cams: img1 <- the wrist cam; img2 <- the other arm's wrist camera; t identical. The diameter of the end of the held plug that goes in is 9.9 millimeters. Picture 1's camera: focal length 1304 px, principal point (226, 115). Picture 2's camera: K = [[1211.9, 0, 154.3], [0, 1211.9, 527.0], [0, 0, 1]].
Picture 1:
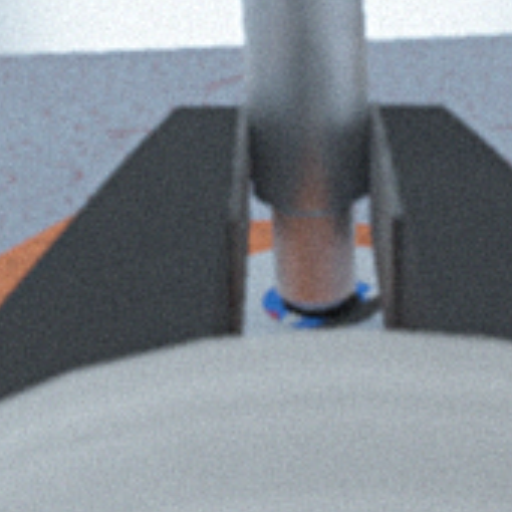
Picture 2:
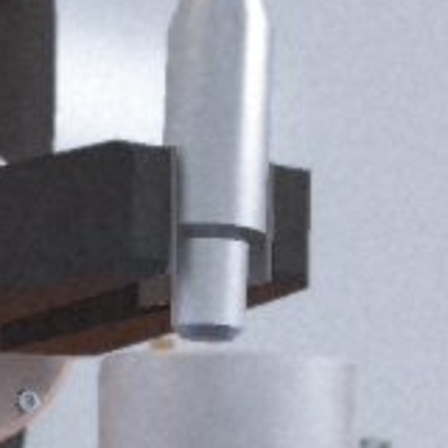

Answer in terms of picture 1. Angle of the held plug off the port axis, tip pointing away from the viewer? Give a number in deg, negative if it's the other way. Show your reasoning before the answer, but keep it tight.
If it were straight, the held plug would be seen about 64° from end-on
It's seen about 64° from end-on
Its rear end leans 64 - 64 = 0°
=> 0
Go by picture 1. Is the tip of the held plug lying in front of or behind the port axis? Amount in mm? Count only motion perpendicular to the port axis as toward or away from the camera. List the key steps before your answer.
Picture 1: tip at (316, 295), port at (322, 301)
Picture 2: tip at (207, 339), port at (222, 361)
Let g be the gap along the axis, d the offset away from picture 1's camera, and s the offset to the right in picture 1
s ≈ -0.7 mm
In picture 1 it looks 0.7 mm out along the axis: 0.89 g + 0.45 d = 0.7
In picture 2 it looks -2.1 mm across the axis (right is positive): 0.54 d - 0.84 s = -2.1
Solving: g = 3.3 mm, d = -5.0 mm
=> 5.0 mm in front
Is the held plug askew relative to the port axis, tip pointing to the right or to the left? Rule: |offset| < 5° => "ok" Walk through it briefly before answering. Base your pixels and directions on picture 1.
Tip at (316, 295)
30 mm back along its center line: (305, 58)
If it were straight, that would be at (311, 58)
The difference has a component of 6.3 px to the left
At about 8.75 px/mm, that's 6.3 / 8.75 = 0.7 mm
Its rear end leans asin(0.7 / 30) = 1° that way, so its tip points to the right
=> ok
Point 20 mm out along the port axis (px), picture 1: (319, 152)
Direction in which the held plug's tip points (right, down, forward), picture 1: [0.06, 0.95, 0.31]
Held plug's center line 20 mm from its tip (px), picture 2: (214, 188)
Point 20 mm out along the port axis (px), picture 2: (226, 205)
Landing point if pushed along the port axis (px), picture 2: (206, 363)
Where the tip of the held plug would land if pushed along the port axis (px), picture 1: (316, 320)
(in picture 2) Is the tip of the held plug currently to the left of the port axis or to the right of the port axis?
Left
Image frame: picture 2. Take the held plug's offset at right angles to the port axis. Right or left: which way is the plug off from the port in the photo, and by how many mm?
Left, 2.1 mm
